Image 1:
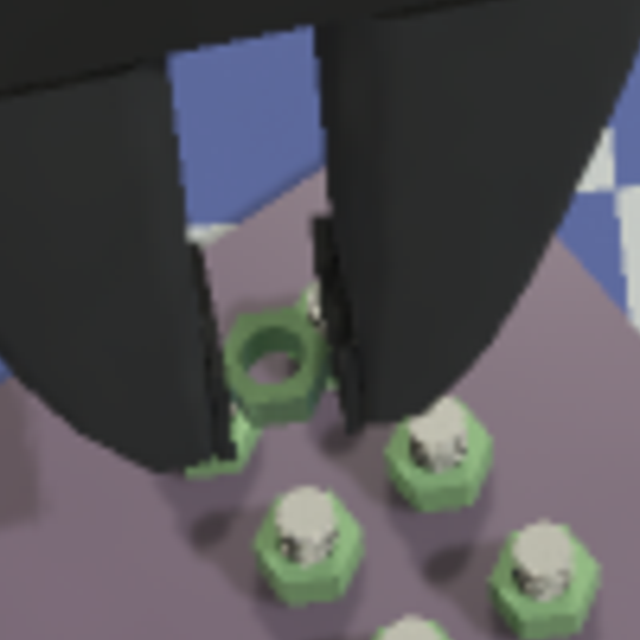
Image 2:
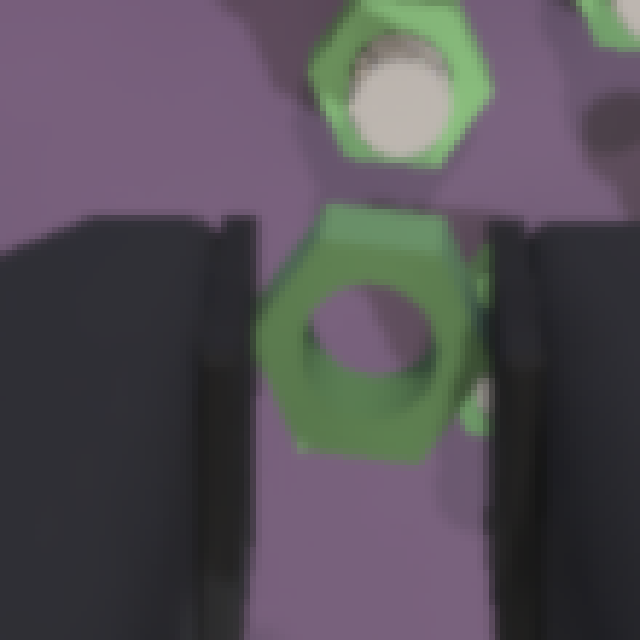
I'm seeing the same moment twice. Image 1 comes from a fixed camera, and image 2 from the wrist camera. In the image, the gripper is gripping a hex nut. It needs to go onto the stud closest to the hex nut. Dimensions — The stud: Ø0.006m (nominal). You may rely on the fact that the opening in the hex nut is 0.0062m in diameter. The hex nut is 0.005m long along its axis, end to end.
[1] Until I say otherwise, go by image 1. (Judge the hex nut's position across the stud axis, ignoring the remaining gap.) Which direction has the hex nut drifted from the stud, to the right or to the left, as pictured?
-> It has drifted to the left.
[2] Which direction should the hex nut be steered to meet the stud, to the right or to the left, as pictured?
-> It should be steered to the right.
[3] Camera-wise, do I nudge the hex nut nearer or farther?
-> farther
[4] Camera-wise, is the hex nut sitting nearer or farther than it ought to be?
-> nearer
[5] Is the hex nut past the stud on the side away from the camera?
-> No
